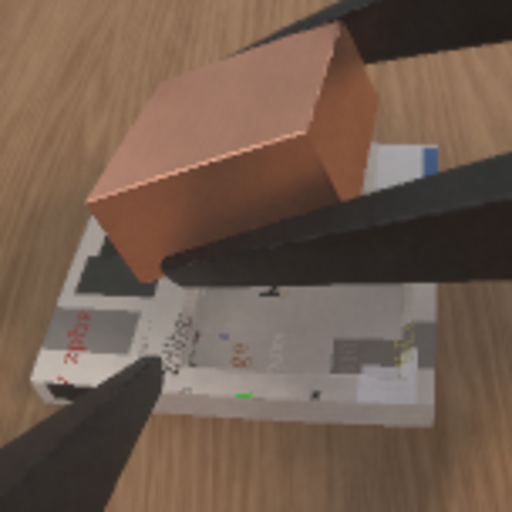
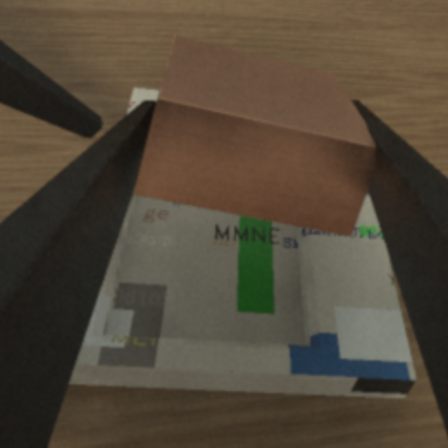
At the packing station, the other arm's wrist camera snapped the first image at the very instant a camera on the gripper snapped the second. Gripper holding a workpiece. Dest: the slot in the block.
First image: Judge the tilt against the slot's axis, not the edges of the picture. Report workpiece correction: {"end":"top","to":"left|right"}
{"end":"top","to":"right"}
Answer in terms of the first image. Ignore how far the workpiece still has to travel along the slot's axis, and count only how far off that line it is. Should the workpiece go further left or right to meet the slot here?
right
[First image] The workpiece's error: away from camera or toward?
Away from the camera.
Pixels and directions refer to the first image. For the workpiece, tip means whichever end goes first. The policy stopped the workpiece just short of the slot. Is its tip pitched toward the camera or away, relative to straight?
Its tip is pitched toward the camera.
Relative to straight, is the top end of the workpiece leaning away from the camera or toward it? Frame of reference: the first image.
It leans 14 degrees away from the camera.
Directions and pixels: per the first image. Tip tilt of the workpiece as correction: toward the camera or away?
As correction, the tip should be tilted 14° away from the camera.
